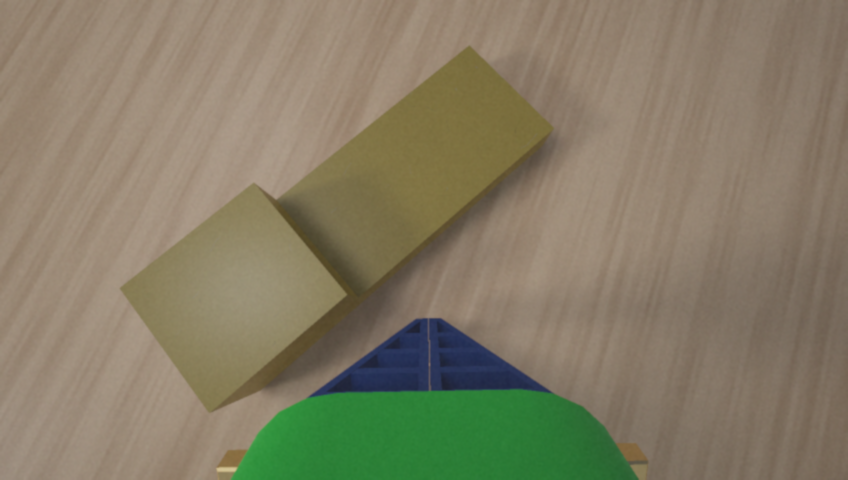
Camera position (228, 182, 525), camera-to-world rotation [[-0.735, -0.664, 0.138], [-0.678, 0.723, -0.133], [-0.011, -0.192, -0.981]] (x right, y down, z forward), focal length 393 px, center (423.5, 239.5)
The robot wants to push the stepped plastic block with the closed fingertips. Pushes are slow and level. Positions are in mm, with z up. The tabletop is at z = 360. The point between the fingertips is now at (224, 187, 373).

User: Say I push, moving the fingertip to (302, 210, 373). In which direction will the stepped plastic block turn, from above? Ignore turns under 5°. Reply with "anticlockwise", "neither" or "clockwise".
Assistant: clockwise

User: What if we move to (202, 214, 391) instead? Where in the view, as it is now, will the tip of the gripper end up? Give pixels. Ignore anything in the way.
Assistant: (421, 448)
